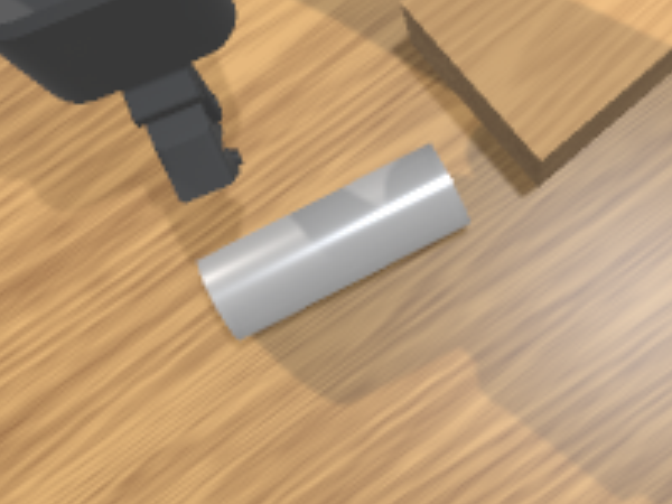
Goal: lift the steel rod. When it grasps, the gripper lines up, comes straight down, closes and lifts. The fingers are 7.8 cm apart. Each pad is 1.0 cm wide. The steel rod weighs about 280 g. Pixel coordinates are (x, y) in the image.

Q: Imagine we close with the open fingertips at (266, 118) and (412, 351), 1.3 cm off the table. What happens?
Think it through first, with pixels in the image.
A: Way in: clear.
The fingers overlap it by 1.2 cm from their tips.
Width at the pads: 2.5 cm
Once gripped, the pads press on it about 5° from head-on.
Weight: about 280 g
Center of mass: (335, 241), 0.2 cm horizontally from the middle of where it's gripped
The pads can hold that.
Answer: It's held firmly, and lifts cleanly.
